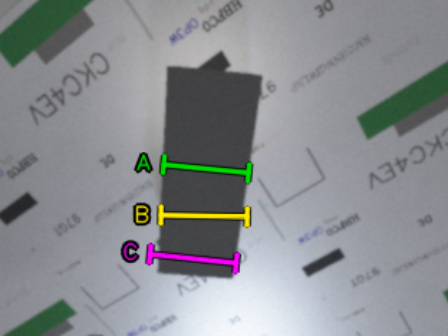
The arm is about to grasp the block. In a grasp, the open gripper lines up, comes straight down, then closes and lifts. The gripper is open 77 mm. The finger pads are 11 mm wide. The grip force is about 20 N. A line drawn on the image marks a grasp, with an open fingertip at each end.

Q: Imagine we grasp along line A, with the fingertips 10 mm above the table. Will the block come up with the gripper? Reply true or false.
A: true
